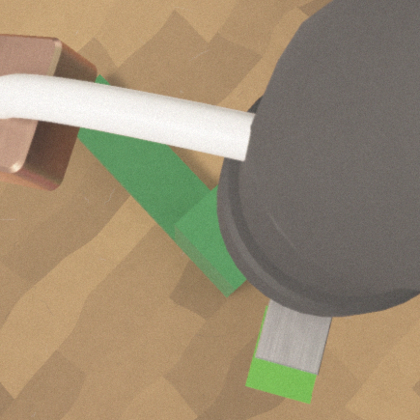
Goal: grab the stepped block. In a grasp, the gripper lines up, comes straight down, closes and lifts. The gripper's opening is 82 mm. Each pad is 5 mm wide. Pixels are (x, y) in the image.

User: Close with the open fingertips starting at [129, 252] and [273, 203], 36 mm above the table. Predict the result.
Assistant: It's held firmly, and lifts cleanly.
